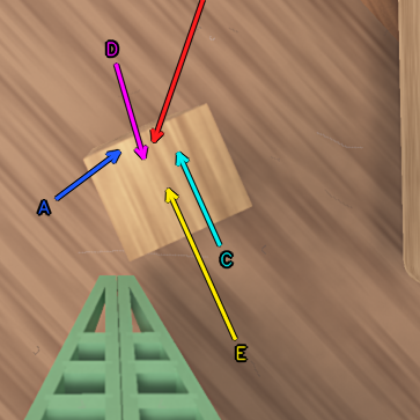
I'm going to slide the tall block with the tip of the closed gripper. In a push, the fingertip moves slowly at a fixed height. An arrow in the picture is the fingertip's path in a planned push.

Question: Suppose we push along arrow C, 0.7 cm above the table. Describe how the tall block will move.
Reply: It slides, and turns counterclockwise by about 20° (seen from above).
